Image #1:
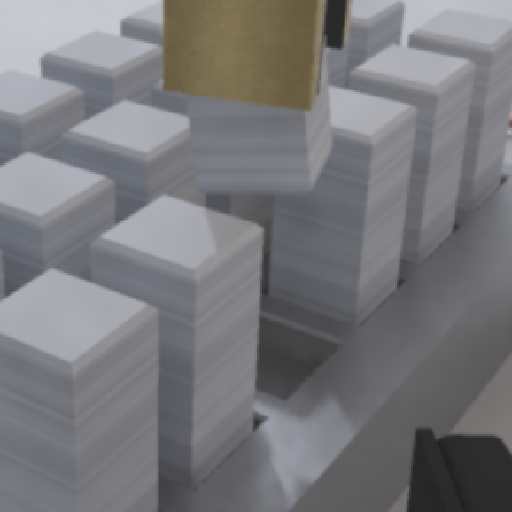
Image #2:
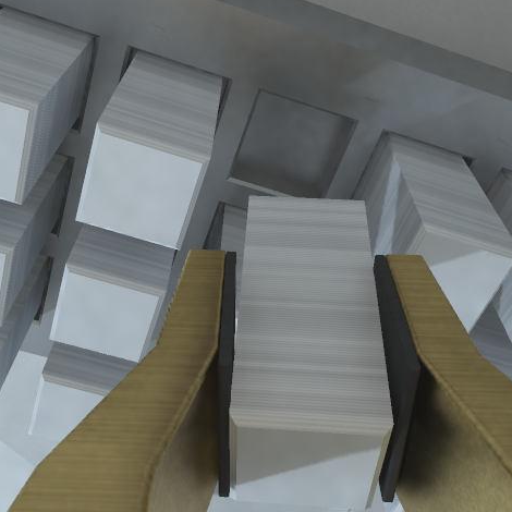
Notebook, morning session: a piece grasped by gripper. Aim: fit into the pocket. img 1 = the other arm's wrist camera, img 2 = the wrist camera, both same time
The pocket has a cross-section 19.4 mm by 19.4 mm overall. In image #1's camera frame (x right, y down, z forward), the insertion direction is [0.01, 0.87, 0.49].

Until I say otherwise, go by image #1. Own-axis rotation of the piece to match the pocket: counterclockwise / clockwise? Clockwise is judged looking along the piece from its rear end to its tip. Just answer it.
clockwise
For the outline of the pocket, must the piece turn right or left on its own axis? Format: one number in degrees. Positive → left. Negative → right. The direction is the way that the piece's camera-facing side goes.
17.2
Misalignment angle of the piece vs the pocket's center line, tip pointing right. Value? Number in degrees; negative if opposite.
7.9
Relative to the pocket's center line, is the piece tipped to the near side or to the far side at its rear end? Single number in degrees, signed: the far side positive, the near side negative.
3.8
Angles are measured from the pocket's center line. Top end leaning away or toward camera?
away
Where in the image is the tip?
[266, 174]
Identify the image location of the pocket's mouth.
[261, 348]
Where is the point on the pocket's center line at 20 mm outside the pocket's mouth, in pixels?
[267, 244]
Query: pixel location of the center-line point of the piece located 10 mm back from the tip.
[261, 112]
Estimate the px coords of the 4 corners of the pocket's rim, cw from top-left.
[181, 356], [241, 305], [340, 341], [283, 397]
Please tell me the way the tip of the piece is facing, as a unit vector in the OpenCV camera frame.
[0.14, 0.90, 0.42]
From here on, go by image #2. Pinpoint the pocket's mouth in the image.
[290, 151]
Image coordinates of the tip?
[302, 238]
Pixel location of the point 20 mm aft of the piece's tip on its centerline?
[303, 331]
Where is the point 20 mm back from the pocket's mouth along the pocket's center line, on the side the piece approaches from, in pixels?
[295, 197]
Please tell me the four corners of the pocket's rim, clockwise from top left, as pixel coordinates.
[261, 92], [354, 122], [317, 205], [230, 178]
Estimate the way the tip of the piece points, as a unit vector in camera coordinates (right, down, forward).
[0.08, -0.65, 0.76]
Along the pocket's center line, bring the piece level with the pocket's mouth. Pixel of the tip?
[293, 154]
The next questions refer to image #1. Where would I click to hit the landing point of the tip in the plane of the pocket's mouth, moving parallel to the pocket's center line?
[257, 350]
